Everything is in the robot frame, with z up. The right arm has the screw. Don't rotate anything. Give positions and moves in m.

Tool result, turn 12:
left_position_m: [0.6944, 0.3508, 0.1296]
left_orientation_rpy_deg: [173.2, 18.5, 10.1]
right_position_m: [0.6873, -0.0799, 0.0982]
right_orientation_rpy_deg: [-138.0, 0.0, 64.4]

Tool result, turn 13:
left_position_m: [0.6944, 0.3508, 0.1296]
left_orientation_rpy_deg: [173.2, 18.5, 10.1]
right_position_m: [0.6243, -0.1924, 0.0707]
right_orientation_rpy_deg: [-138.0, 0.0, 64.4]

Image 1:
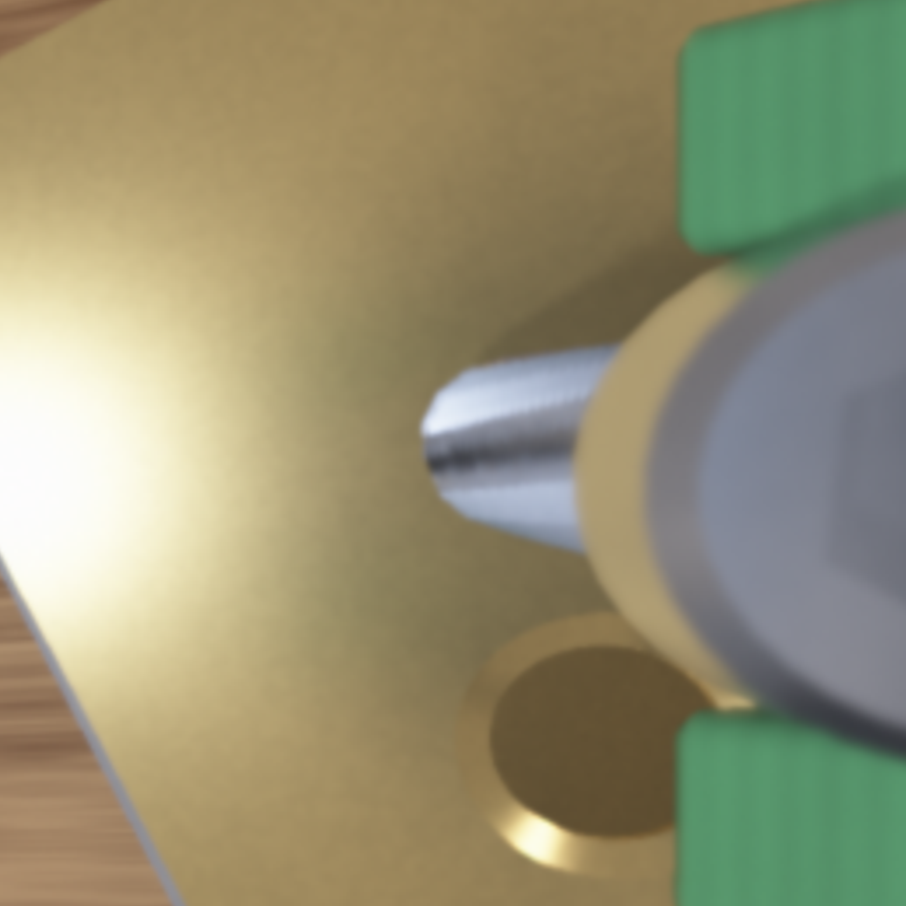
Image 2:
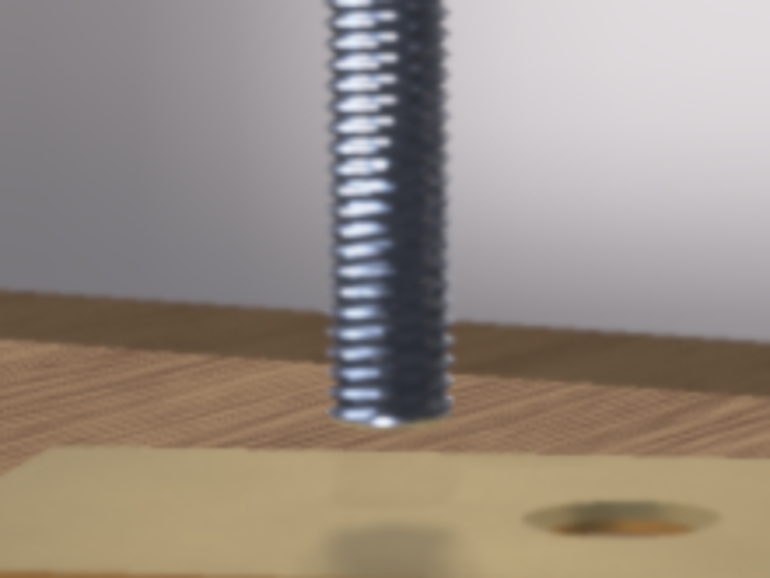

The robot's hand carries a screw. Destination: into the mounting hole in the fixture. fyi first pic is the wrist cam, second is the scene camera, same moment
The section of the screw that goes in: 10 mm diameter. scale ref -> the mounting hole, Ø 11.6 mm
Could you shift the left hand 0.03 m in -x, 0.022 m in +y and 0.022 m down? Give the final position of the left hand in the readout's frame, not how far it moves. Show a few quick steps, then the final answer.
Now at [0.6944, 0.3508, 0.1296]
Move by [-0.0300, 0.0220, -0.0220]
x: 0.6944 - 0.0300 = 0.6644
y: 0.3508 + 0.0220 = 0.3728
z: 0.1296 - 0.0220 = 0.1076
=> [0.6644, 0.3728, 0.1076]

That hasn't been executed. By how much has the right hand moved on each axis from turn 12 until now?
[-0.0630, -0.1125, -0.0275]

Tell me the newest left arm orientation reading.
[173.2, 18.5, 10.1]
